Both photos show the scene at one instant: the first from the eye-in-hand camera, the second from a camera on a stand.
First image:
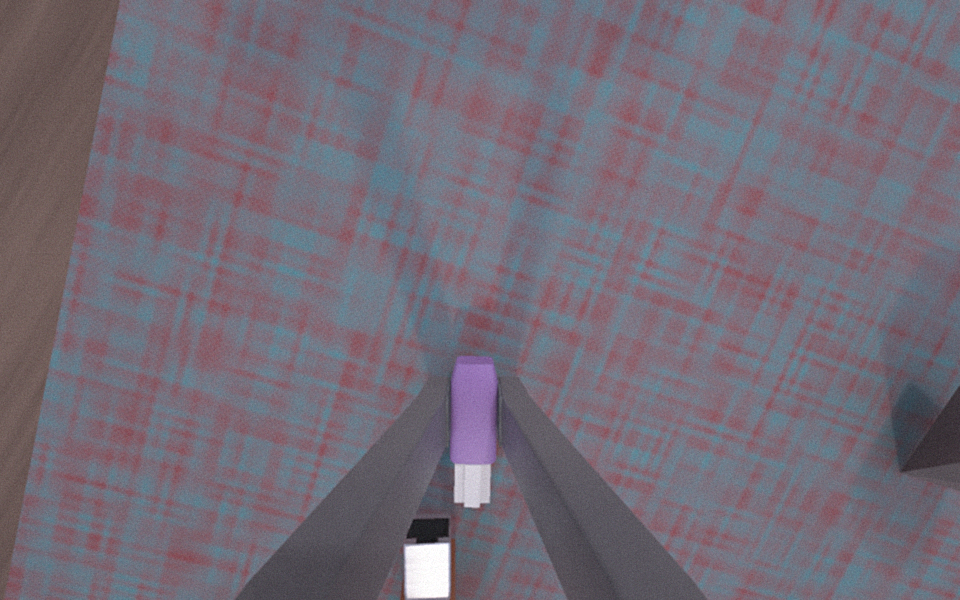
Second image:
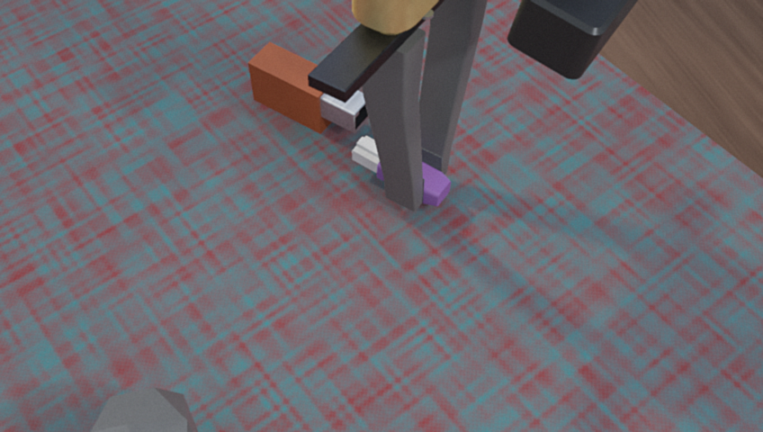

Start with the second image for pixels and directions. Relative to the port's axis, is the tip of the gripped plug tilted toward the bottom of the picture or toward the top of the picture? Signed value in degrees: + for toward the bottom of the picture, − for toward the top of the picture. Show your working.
Tip at (358, 147)
30 mm back along its center line: (411, 176)
If it were straight, that would be at (412, 174)
The difference has a component of 1.7 px toward the bottom of the picture
At about 2.14 px/mm, that's 1.7 / 2.14 = 0.8 mm
Its rear end leans asin(0.8 / 30) = 2° that way, so its tip points toward the top of the picture
=> -2
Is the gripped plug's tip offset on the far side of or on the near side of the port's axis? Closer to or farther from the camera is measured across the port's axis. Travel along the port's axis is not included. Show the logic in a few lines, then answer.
The second image: tip at (358, 147), port at (363, 115)
The first image: tip at (472, 496), port at (428, 528)
Let g be the gap along the axis, d the offset away from the second image's camera, and s the offset downward in the second image
s ≈ 14.6 mm
In the second image it looks 4.9 mm out along the axis: 0.92 g + 0.38 d - 0.01 s = 4.9
In the first image it looks 14.8 mm across the axis (right is positive): -0.52 d + 0.86 s = 14.8
Solving: g = 7.3 mm, d = -4.3 mm
=> Near side
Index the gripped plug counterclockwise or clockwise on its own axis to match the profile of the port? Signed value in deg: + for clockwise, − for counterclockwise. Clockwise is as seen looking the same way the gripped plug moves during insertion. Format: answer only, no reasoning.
-3
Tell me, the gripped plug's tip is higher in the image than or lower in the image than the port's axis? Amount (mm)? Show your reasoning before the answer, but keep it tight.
Tip at (358, 147), port at (363, 115)
Gap along the axis ≈ 7.3 mm
Pushed straight in, it lands at (346, 140)
Its miss has a component of 30.4 px toward the bottom of the picture
Scale that way ≈ 2.08 px/mm
Offset = 30.4 / 2.08 = 14.6 mm
=> 14.6 mm lower
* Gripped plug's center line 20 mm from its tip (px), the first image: (473, 441)
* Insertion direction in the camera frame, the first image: [-0.01, 0.99, 0.16]
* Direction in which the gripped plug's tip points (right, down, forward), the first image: [-0.02, 0.99, 0.13]
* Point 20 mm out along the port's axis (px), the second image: (397, 132)
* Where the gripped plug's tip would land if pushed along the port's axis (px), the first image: (472, 516)
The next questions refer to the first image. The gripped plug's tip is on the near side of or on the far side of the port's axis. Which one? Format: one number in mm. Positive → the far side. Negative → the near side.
4.6
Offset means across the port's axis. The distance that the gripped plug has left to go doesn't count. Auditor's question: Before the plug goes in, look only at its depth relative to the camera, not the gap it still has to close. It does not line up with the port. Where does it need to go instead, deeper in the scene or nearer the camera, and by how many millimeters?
Nearer the camera, 4.6 mm
